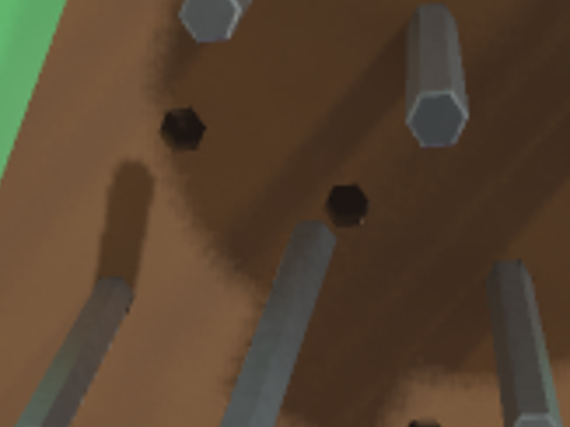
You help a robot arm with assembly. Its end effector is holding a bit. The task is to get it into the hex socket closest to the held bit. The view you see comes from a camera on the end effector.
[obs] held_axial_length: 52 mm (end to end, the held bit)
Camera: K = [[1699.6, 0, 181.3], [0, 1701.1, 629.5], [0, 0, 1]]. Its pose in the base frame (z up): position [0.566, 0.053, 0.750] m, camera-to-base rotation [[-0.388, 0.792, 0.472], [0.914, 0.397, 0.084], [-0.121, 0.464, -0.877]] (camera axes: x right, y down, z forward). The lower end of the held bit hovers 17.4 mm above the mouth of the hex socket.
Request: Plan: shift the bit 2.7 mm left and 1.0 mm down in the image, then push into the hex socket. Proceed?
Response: Not yet. That move goes the wrong way. Swing the bit's rear end 7.4 deg right and 16.8 deg up in the image, pivoting on its tip. Shift the bit 2.7 mm right and 1.0 mm down in the image. Then slide it straight in.
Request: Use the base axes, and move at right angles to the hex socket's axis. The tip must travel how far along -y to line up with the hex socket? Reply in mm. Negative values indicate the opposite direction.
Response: -2.9
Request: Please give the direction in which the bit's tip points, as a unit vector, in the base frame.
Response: [-0.32, 0.01, -0.95]
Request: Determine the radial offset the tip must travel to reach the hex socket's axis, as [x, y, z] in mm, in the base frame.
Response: [-0.1, 2.9, 0.0]
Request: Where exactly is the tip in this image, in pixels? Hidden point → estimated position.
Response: x=312, y=238
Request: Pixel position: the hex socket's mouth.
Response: x=346, y=206
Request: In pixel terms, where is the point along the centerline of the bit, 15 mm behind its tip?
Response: x=282, y=325
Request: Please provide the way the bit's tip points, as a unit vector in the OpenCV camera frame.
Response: [0.24, -0.69, 0.68]
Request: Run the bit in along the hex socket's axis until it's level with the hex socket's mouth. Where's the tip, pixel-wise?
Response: x=321, y=195
